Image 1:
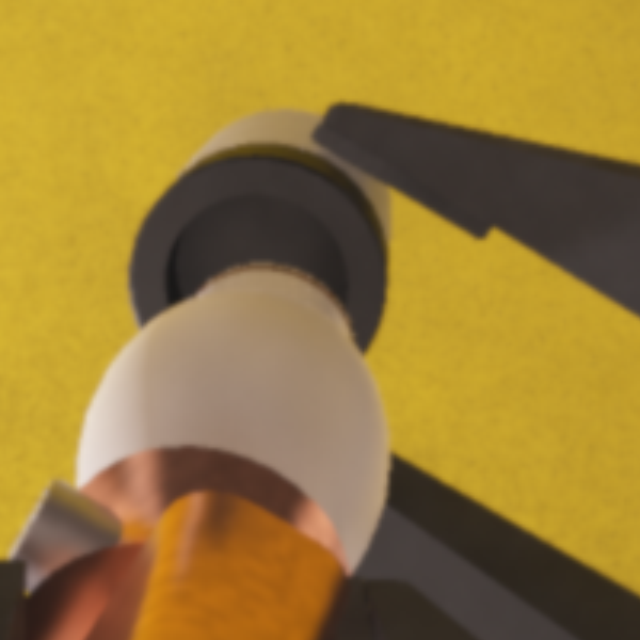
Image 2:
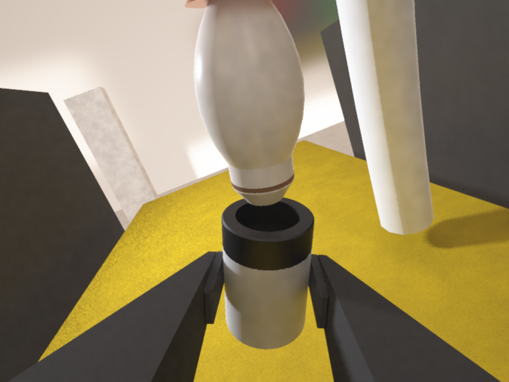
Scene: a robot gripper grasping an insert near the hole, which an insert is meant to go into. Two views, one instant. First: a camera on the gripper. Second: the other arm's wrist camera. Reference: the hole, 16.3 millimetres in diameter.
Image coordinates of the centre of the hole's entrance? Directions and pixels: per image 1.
(255, 284)
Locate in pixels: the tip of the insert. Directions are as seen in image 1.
(272, 324)
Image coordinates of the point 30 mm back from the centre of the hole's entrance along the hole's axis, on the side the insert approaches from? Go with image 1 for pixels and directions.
(213, 382)
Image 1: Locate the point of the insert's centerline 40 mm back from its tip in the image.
(197, 583)
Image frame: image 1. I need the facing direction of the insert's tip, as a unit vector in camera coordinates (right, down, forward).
[0.21, -0.35, 0.91]
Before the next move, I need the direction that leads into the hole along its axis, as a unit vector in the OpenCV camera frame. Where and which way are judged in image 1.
[0.19, -0.21, 0.96]
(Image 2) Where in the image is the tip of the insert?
(265, 196)
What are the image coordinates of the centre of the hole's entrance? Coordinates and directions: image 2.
(267, 214)
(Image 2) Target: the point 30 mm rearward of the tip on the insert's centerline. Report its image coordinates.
(245, 58)
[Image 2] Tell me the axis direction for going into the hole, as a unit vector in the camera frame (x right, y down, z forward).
[-0.01, 0.92, 0.40]
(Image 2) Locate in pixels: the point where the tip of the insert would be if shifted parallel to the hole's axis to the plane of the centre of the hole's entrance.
(264, 219)
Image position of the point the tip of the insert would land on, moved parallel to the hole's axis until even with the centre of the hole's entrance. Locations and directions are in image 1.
(278, 306)
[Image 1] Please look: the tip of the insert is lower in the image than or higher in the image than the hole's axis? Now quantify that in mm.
lower, 1.9 mm
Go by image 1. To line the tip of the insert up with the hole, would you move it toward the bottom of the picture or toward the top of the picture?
up
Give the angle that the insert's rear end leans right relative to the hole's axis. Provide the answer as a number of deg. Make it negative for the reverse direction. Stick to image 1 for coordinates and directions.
-1
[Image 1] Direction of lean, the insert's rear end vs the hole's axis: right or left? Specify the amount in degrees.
left, 1°
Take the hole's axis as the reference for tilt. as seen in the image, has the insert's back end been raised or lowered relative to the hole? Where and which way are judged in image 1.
it's been lowered.
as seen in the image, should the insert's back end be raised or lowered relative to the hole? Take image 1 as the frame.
it should be raised.
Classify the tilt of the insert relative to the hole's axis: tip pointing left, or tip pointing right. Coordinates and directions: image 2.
right
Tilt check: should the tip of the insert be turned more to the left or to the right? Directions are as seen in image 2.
left
